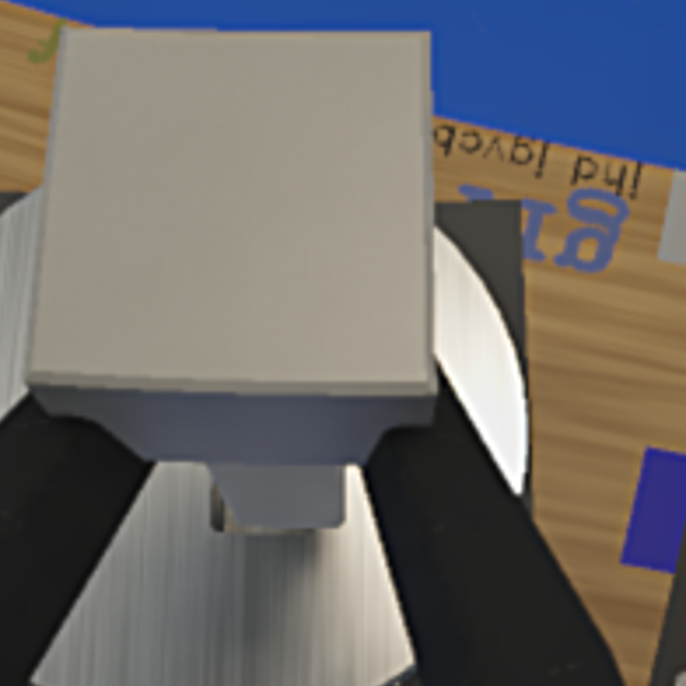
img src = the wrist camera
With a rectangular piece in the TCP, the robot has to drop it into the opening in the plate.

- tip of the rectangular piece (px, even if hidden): (291, 452)
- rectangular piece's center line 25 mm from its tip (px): (284, 421)
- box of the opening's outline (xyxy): [209, 389, 317, 534]
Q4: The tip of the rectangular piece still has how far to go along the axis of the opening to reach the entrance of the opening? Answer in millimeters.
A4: Hard to tell from nearly end-on: about 13 to 43 mm. A look from the side would help.
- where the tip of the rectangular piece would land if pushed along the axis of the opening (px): (297, 474)
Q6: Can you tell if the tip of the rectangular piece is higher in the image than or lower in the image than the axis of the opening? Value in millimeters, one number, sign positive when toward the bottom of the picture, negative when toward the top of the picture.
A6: 2
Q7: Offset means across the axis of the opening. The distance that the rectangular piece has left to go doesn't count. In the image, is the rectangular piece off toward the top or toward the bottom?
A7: Bottom
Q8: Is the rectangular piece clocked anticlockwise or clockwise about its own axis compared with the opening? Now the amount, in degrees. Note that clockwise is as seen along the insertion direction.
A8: 0°
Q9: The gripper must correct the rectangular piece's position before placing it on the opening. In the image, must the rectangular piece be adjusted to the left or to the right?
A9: To the left
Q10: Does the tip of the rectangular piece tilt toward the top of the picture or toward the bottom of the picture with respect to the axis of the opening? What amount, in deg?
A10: 0°
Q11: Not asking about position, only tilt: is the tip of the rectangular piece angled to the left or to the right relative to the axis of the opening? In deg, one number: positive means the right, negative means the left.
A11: 0
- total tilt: 0°
